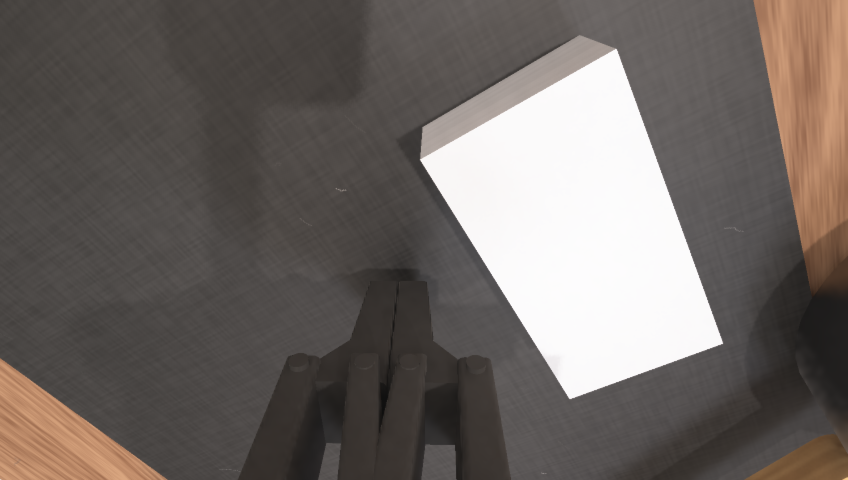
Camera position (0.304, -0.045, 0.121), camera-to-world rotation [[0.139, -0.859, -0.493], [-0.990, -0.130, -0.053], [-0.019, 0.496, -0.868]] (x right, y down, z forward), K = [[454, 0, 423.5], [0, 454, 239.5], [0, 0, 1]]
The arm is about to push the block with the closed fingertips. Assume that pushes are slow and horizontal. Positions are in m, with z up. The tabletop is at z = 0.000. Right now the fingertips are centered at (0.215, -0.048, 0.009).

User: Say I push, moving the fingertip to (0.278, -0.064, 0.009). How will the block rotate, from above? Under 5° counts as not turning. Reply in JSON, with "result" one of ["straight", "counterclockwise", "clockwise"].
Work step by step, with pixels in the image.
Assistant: The push goes from (399, 309) to (493, 114).
In the image, it goes mostly up.
The center of mass is at (574, 236). Projected to the push's height, it's at (570, 229).
The push's line passes left of the center of mass.
Pushing up, left of the center of mass, turns it clockwise.
Answer: {"result": "clockwise"}
